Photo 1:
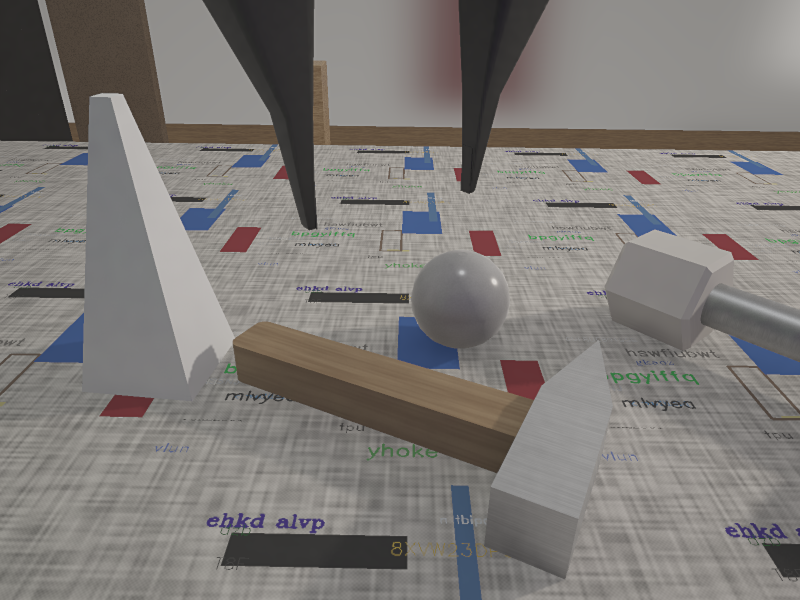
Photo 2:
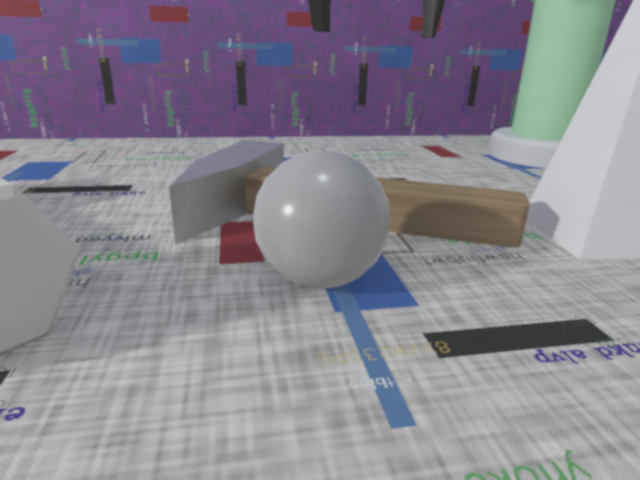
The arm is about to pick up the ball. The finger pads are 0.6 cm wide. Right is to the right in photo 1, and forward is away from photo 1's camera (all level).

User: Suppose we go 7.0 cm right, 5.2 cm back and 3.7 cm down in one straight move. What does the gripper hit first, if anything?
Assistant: Nothing
